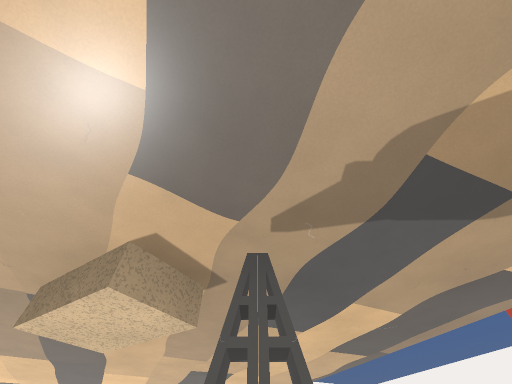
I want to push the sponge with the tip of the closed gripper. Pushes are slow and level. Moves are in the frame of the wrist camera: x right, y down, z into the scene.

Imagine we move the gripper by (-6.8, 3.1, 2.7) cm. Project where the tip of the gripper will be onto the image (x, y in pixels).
(143, 298)

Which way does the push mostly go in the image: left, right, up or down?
left

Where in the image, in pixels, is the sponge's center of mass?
(114, 305)

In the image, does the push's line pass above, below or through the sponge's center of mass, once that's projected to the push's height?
Through it

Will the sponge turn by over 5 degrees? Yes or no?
No

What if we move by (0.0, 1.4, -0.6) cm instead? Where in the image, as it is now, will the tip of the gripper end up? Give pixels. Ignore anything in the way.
(257, 293)
